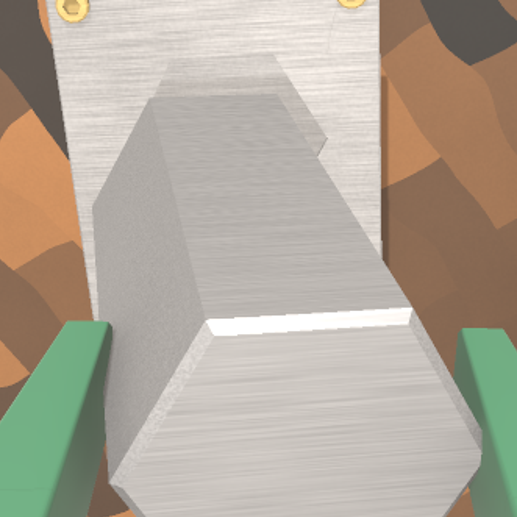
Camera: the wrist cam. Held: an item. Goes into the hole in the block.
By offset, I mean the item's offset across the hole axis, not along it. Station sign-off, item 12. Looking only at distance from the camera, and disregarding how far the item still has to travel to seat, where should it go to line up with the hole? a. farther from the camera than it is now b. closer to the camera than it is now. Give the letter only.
a

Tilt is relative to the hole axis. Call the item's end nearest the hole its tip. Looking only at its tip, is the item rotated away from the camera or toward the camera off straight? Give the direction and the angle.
Away from the camera, 3°

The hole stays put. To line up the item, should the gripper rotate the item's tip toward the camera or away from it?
Rotate the tip 3° toward the camera.

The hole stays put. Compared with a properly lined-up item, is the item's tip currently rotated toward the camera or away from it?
The tip is rotated 3° away from the camera.

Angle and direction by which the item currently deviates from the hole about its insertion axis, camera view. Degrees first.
4° clockwise

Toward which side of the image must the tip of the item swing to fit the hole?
Right

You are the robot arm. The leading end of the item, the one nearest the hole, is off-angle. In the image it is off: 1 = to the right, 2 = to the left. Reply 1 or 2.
2
